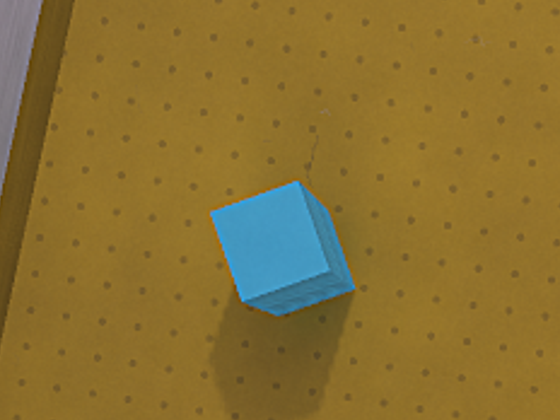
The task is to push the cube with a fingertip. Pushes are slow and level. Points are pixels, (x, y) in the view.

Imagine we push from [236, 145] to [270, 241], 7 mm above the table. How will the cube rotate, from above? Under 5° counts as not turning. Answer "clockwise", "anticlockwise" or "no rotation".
anticlockwise
